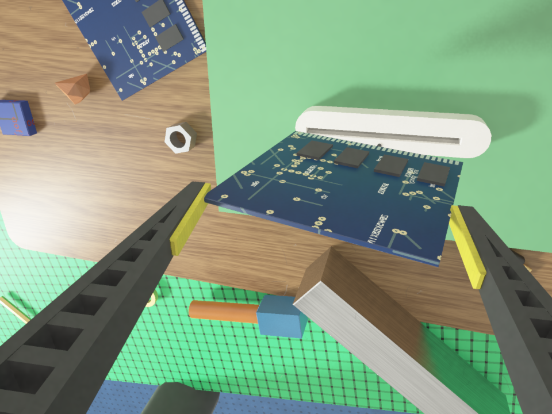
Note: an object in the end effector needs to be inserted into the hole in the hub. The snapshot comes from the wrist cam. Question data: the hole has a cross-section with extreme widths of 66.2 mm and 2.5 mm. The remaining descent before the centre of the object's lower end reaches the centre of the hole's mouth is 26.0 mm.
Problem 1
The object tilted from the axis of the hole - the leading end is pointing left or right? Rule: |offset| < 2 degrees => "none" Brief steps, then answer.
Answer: Leading end at (373, 147)
50 mm back along its center line: (329, 200)
If it were straight, that would be at (360, 201)
The difference has a component of 30.3 px left
At about 3.53 px/mm, that's 30.3 / 3.53 = 8.6 mm
Its rear end leans asin(8.6 / 50) = 10° that way, so its leading end points right
=> right

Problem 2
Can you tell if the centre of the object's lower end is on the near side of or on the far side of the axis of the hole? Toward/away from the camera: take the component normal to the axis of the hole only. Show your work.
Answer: Leading end at (373, 147), hole at (380, 135)
Gap along the axis ≈ 26.0 mm
Pushed straight in, it lands at (377, 129)
Its miss has a component of 6.1 px to the near side
Scale that way ≈ 2.23 px/mm
Offset = 6.1 / 2.23 = 2.7 mm
=> near side

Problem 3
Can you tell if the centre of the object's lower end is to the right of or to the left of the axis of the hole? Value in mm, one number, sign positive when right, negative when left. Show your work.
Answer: Leading end at (373, 147), hole at (380, 135)
Gap along the axis ≈ 26.0 mm
Pushed straight in, it lands at (377, 129)
Its miss has a component of 4.4 px left
Scale that way ≈ 2.31 px/mm
Offset = 4.4 / 2.31 = 1.9 mm
=> -1.9

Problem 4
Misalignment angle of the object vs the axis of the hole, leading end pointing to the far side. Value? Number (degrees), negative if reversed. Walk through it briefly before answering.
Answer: Leading end at (373, 147)
50 mm back along its center line: (329, 200)
If it were straight, that would be at (360, 201)
The difference has a component of 7.4 px to the far side
At about 3.15 px/mm, that's 7.4 / 3.15 = 2.3 mm
Its rear end leans asin(2.3 / 50) = 3° that way, so its leading end points to the near side
=> -3

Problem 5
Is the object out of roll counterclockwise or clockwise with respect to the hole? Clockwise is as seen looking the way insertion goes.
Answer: clockwise
